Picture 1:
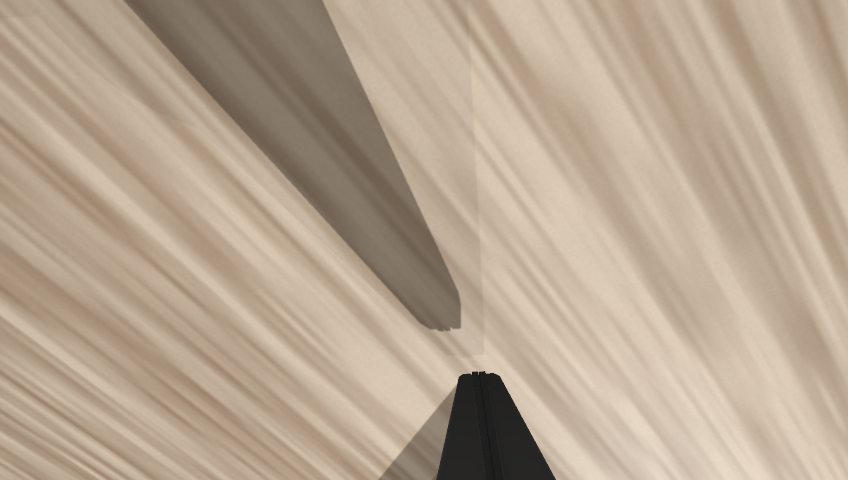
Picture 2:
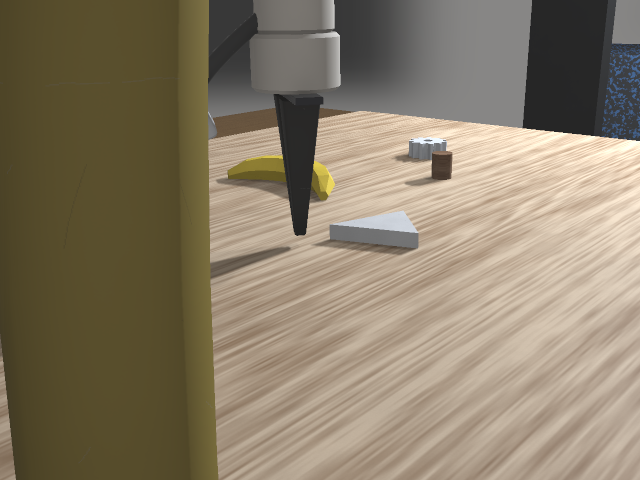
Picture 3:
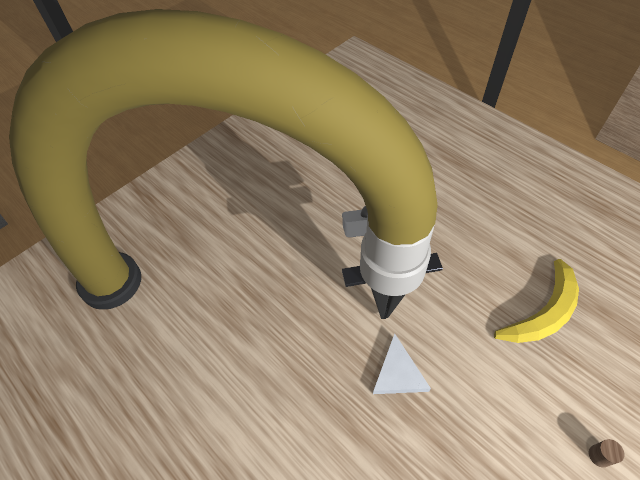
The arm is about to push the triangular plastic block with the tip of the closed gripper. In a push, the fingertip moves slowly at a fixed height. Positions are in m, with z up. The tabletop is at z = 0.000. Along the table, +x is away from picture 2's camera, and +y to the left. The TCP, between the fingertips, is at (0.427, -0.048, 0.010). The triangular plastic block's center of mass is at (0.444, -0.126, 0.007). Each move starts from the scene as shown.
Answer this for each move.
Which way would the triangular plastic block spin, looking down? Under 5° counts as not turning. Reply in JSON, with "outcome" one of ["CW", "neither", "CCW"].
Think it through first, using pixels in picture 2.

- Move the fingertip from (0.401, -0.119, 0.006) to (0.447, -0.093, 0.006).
Center of mass: (383, 229)
Path: (380, 246) to (348, 230)
Looking along the push, its line passes 0.027 m left of the center of mass.
Pushing on the left turns it clockwise.
Answer: {"outcome": "CW"}

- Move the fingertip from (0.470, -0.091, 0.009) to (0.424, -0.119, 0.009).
Center of mass: (383, 229)
Path: (344, 220) to (377, 235)
Looking along the push, its line passes 0.017 m right of the center of mass.
Pushing on the right turns it counterclockwise.
Answer: {"outcome": "CCW"}

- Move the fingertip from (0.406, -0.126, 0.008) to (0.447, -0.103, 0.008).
Center of mass: (383, 229)
Path: (387, 242) to (359, 228)
Looking along the push, its line passes 0.018 m left of the center of mass.
Pushing on the left turns it clockwise.
Answer: {"outcome": "CW"}

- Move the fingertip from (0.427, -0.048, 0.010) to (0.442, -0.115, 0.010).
Center of mass: (383, 229)
Path: (299, 234) to (372, 228)
The line of the push goes through the center of mass.
The fingertip meets that side 57° from head-on, so it slides along it, and the force ends up left of the center of mass.
That turns it clockwise.
Answer: {"outcome": "CW"}

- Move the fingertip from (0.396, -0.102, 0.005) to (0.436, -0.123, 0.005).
Center of mass: (383, 229)
Path: (361, 249) to (380, 234)
Looking along the push, its line passes 0.001 m right of the center of mass.
That leaves almost no lever to turn it.
Answer: {"outcome": "neither"}

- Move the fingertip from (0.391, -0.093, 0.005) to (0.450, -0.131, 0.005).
Center of mass: (383, 229)
Path: (350, 251) to (388, 230)
Looking along the push, its line passes 0.001 m right of the center of mass.
That leaves almost no lever to turn it.
Answer: {"outcome": "neither"}
